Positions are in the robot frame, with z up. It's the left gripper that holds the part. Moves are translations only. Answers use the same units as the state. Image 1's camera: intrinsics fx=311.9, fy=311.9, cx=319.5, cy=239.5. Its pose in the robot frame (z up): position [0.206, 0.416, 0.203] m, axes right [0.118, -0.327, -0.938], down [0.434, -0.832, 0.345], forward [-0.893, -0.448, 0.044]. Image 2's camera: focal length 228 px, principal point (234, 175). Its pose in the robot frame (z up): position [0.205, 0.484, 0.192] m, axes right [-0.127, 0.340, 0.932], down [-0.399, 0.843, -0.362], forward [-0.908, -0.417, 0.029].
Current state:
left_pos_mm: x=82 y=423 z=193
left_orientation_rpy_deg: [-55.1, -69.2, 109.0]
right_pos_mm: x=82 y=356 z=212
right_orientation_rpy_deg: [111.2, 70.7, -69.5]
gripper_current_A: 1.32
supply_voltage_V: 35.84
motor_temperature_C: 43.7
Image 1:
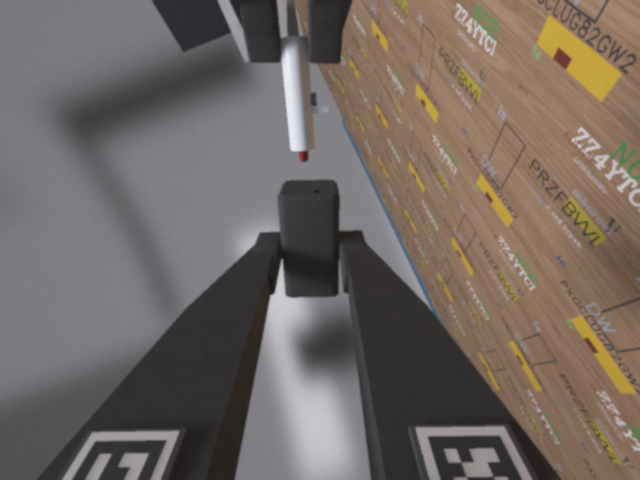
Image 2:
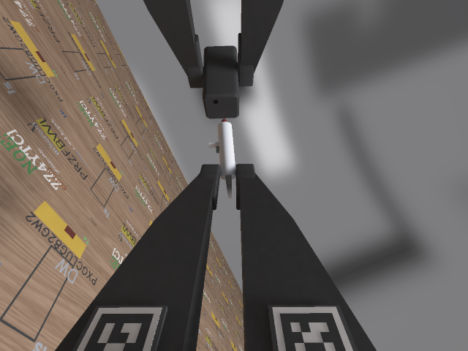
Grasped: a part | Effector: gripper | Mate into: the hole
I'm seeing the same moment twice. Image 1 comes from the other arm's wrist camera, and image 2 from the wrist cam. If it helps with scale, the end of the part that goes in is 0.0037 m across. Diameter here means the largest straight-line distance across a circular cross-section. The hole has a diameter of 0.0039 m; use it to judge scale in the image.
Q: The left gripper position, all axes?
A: x=82 y=423 z=193
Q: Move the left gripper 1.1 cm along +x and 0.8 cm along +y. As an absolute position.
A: x=93 y=431 z=193
